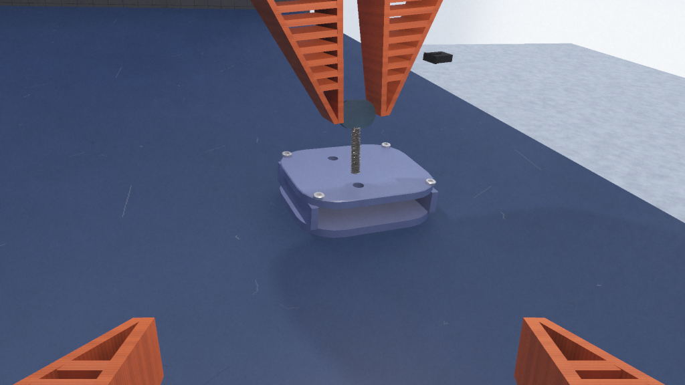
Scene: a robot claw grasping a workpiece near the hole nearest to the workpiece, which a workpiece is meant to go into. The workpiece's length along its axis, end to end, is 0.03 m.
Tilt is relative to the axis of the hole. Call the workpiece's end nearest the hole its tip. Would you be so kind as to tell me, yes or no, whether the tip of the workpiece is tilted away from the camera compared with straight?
No
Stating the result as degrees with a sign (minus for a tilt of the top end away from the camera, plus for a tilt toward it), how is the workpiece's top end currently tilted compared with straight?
-14°
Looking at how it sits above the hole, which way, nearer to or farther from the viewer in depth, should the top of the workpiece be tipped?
Toward the viewer
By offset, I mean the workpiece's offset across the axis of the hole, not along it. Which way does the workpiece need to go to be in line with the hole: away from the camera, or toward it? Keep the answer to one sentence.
It needs to go toward the camera.
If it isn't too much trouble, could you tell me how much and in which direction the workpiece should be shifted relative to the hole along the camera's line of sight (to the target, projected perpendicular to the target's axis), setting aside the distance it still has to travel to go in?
2.1 mm toward the camera
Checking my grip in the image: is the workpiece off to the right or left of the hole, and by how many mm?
Left, 1.7 mm
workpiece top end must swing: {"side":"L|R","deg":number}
{"side":"R","deg":4}
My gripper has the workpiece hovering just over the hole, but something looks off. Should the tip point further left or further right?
Further left.
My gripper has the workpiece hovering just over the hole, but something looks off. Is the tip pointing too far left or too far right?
Too far right.
